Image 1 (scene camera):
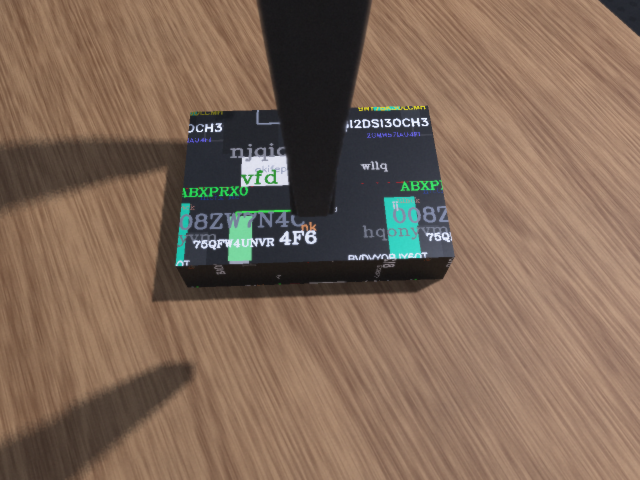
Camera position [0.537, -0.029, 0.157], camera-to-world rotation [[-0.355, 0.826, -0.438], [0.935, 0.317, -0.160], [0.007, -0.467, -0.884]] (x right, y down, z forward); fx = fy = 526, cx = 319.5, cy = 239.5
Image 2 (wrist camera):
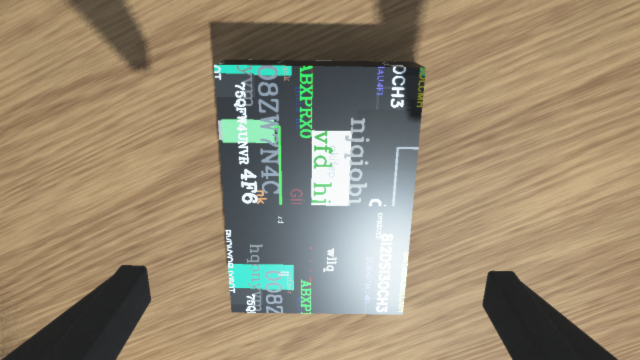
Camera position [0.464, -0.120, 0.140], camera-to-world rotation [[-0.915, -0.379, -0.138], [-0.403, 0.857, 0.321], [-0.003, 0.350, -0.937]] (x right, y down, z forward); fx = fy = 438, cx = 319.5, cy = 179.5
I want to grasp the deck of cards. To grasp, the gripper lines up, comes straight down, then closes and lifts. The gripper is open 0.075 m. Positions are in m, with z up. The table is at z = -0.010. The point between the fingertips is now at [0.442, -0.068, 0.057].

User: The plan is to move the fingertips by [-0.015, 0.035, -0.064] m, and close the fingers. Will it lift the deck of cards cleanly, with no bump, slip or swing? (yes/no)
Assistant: yes
